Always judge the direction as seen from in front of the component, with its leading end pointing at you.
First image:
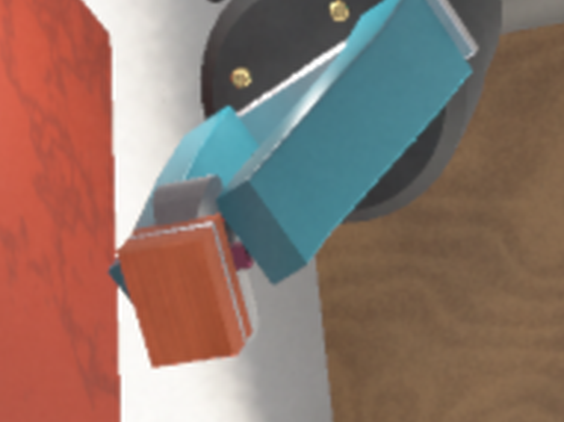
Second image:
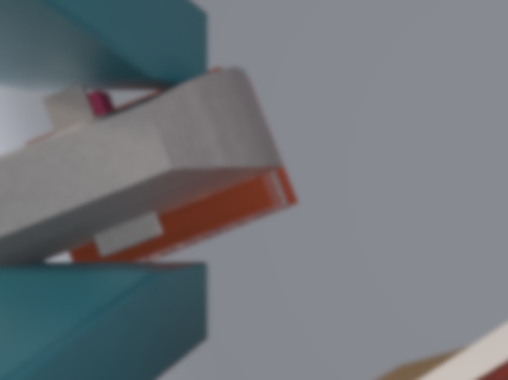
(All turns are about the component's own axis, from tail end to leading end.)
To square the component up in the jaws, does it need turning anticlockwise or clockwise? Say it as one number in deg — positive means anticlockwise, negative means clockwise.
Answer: 22

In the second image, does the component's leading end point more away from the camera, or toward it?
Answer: away

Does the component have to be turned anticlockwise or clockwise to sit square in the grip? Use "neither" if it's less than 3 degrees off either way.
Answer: anticlockwise
